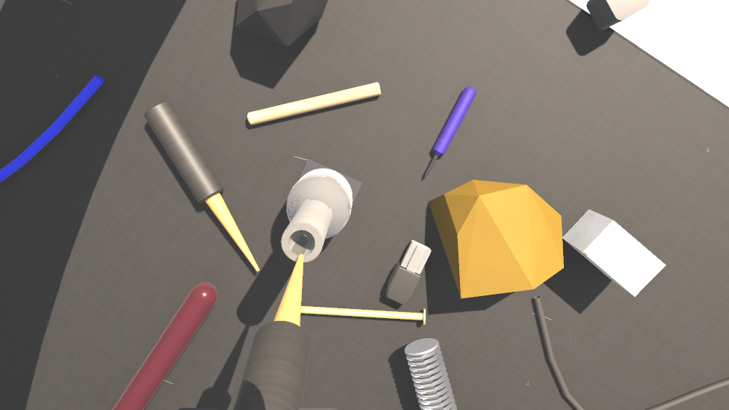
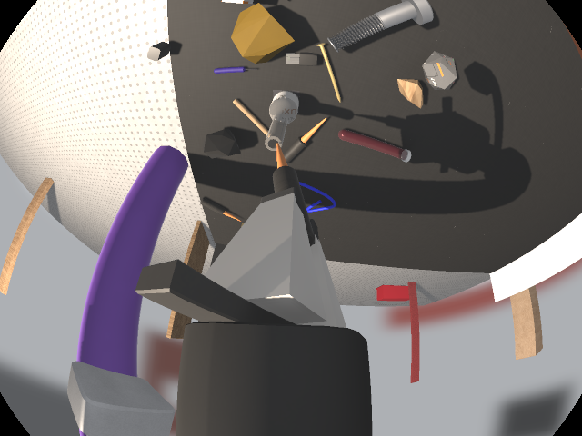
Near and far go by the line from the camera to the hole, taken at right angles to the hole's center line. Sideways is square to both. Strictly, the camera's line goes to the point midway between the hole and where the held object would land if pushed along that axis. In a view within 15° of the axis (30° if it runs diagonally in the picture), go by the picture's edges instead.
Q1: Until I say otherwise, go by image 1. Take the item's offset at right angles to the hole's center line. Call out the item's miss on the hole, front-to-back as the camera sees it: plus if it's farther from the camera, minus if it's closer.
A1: +4.1 mm
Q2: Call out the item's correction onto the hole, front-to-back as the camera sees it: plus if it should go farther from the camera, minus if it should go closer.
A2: -4.1 mm
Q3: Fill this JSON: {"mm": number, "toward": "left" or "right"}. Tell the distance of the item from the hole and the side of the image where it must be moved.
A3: {"mm": 1.8, "toward": "left"}
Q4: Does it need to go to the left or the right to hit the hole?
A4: left
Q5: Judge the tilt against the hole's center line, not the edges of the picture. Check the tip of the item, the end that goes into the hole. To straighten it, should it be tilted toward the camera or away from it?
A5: Away from it
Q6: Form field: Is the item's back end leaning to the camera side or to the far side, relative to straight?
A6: The back end leans 13° to the far side.
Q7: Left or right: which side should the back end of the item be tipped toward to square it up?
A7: Left
